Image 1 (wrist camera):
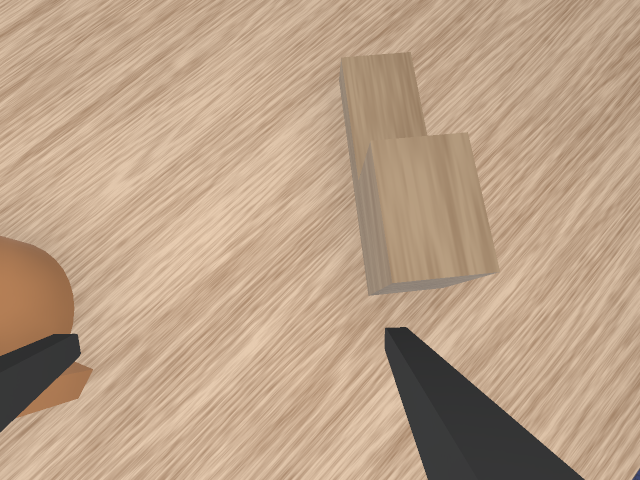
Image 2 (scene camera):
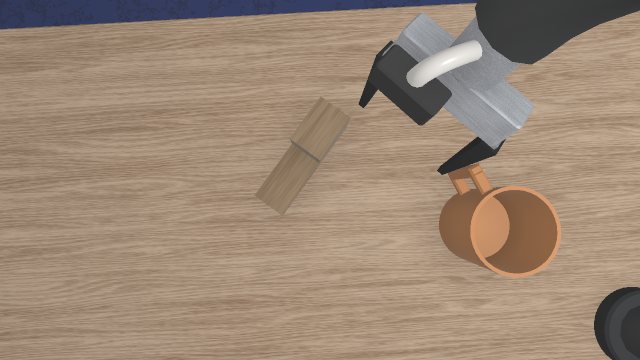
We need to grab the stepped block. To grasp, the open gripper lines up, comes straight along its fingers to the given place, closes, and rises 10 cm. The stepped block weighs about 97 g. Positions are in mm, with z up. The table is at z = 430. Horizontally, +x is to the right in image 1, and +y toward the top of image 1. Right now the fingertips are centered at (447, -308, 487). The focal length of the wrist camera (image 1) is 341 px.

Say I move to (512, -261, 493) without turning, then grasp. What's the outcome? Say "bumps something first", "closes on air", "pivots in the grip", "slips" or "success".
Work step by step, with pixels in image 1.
Open fingertips: (283, 197) and (569, 193)
Their height above the table: 63 mm
Way in: clear.
Between the pads: nothing. They close 7 mm short of it.
Answer: closes on air

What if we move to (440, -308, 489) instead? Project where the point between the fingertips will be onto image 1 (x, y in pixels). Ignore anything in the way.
(208, 341)

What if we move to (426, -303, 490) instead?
(166, 324)

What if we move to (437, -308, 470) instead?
(217, 338)

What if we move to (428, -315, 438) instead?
(215, 351)
